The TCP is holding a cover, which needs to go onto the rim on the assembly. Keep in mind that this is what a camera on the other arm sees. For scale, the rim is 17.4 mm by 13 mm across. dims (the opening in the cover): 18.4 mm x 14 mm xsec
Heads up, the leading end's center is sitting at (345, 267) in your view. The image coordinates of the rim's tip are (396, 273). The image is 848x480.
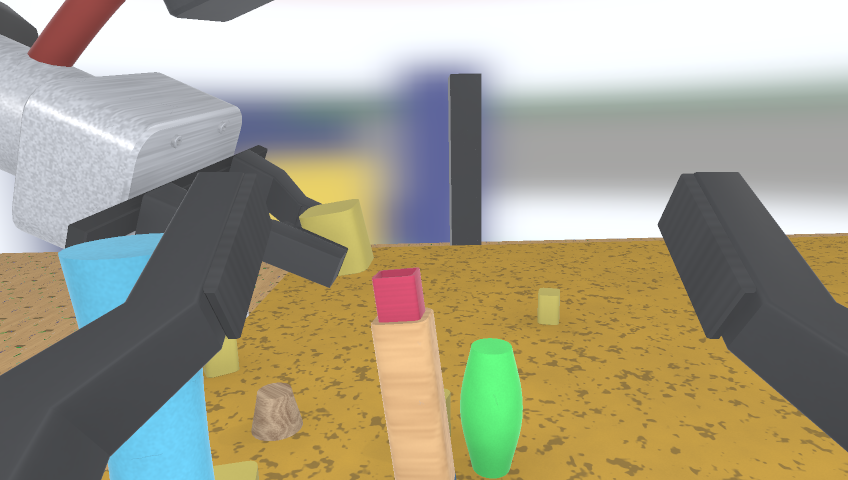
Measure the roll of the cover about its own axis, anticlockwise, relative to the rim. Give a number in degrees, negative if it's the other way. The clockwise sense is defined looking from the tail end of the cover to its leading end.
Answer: 3
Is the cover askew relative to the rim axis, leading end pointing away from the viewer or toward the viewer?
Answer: Away
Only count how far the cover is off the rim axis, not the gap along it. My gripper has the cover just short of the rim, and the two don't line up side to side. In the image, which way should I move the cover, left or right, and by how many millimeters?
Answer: Right, 19.9 mm
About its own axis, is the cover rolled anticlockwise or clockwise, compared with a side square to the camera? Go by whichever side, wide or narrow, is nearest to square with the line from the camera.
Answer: Clockwise
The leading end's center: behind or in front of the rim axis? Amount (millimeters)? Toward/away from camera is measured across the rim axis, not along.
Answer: 13.8 mm behind
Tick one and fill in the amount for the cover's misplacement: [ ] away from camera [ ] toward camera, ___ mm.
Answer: Away from camera, 13.8 mm
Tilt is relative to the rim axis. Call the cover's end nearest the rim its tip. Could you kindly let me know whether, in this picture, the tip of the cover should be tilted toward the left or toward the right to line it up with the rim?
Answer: The tip should be tilted toward the left.
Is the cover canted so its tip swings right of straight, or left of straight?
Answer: Right
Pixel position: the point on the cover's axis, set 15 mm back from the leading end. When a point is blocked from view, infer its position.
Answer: (336, 233)
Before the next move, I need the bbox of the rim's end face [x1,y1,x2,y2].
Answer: [370, 267, 420, 279]
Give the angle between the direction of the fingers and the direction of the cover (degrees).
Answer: 55
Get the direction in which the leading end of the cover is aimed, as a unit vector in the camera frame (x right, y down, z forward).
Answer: [0.20, 0.93, 0.31]
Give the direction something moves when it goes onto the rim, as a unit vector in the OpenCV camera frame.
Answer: [0.13, 0.98, 0.17]
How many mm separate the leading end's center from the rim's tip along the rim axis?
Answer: 2.6 mm
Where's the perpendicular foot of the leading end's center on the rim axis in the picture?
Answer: (395, 266)
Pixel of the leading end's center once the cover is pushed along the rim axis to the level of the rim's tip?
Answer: (346, 273)
